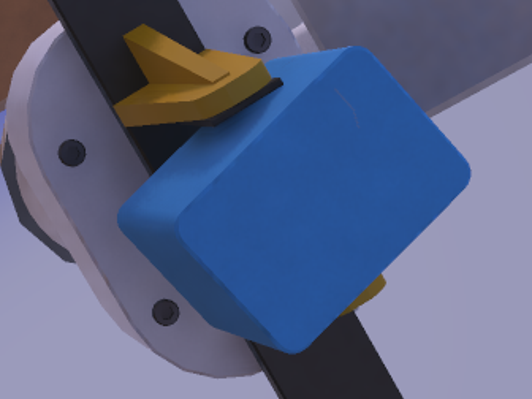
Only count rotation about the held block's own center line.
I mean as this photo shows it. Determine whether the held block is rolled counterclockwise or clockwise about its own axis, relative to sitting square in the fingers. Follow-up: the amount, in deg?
Counterclockwise, 13°
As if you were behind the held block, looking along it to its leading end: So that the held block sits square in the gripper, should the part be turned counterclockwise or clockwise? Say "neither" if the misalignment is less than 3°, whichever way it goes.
Counterclockwise
